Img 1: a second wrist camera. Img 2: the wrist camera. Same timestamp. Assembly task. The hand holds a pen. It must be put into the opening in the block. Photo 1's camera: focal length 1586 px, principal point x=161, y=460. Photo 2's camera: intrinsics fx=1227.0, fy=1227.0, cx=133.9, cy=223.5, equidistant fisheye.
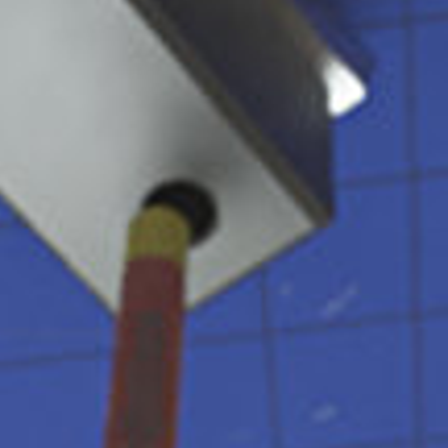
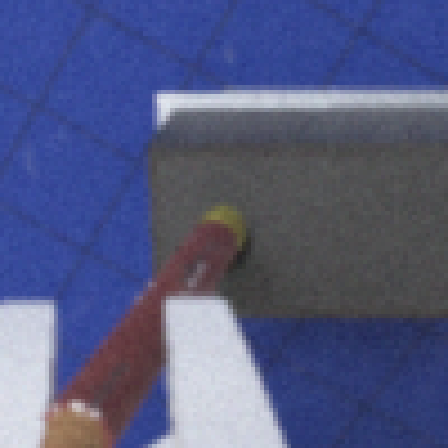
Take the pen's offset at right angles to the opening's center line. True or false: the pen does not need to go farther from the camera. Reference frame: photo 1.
True
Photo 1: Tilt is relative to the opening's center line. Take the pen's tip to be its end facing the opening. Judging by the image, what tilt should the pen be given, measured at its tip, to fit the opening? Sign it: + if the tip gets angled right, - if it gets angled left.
2.2°
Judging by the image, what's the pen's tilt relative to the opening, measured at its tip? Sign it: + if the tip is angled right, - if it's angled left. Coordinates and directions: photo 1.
-2.2°
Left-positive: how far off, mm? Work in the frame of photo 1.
2.2 mm
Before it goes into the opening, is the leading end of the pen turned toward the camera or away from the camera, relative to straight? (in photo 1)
toward
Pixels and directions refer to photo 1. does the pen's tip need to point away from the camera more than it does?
yes
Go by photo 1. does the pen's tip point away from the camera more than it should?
no
